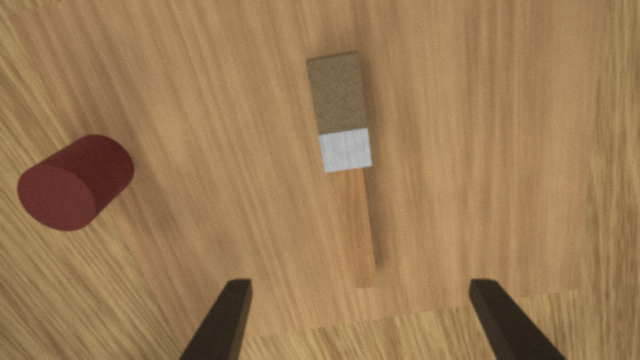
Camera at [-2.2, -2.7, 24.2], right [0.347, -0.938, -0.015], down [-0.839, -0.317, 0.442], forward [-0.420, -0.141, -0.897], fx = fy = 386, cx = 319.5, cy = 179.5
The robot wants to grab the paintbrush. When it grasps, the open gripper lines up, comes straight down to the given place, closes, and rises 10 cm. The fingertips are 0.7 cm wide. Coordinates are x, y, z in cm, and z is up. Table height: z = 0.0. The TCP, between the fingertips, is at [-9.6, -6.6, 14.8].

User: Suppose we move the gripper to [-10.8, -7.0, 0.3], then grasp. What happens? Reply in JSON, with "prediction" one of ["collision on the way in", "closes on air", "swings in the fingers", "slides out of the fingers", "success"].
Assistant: {"prediction": "success"}

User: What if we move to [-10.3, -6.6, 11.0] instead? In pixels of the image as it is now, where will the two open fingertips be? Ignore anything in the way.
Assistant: [263, 233] and [429, 233]

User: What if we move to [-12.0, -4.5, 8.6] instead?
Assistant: [220, 219] and [362, 219]

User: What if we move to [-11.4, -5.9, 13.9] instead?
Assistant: [224, 298] and [418, 298]

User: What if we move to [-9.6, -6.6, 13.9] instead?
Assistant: [256, 267] and [460, 267]
